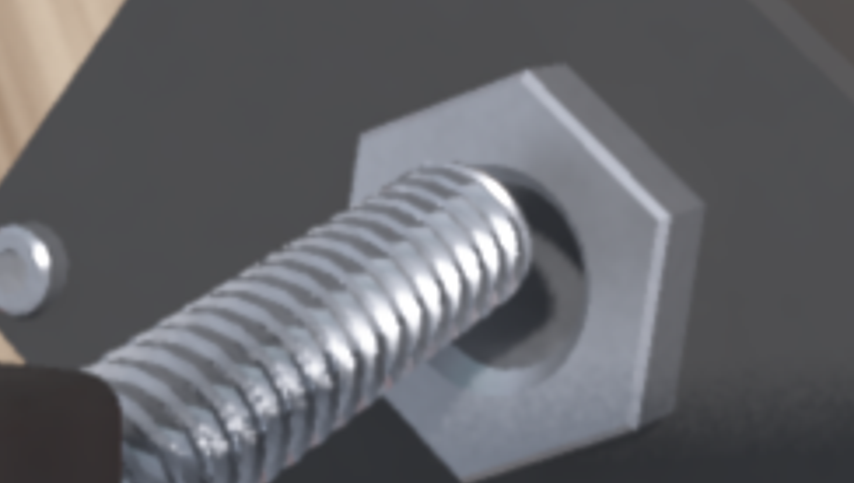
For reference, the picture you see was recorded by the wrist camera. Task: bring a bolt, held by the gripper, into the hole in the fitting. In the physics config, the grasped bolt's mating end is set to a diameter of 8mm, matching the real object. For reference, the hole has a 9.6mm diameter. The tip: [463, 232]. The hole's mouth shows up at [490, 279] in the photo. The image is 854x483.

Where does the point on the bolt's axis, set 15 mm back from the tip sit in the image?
[237, 386]
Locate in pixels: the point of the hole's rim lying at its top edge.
[466, 187]
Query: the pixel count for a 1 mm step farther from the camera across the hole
16.8
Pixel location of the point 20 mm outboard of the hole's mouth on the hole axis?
[167, 382]
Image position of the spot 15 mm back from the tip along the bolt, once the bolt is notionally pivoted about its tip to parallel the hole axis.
[221, 299]
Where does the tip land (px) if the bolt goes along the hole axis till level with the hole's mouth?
[506, 220]
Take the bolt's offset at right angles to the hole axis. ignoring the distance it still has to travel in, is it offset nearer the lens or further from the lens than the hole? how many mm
nearer the lens, 2 mm
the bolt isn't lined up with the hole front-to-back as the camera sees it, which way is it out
forward, toward the camera
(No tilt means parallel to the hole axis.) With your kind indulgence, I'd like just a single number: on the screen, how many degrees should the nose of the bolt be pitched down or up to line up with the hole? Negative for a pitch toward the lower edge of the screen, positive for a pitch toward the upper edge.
-14°
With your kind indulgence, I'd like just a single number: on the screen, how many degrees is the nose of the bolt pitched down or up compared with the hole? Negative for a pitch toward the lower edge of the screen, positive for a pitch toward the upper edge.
+14°
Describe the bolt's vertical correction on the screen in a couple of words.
Move it down
